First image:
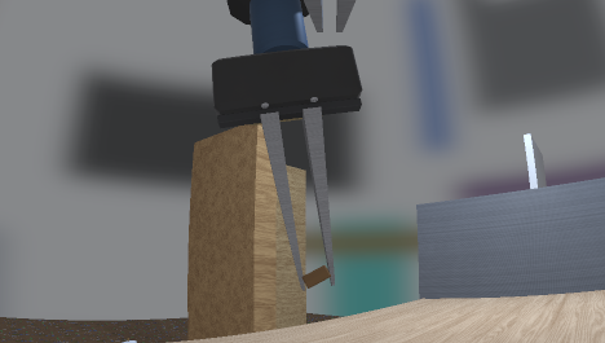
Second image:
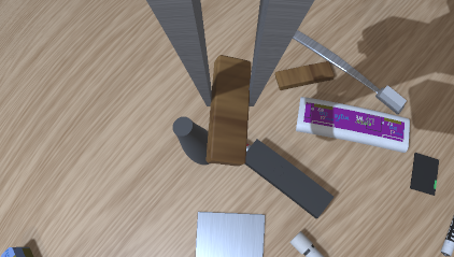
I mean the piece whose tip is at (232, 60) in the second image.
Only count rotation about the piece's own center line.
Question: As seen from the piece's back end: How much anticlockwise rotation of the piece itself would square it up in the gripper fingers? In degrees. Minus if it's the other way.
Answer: 18.9
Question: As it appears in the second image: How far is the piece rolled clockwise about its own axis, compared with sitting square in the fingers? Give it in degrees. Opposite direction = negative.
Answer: 18.9
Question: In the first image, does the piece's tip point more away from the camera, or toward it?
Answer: Toward
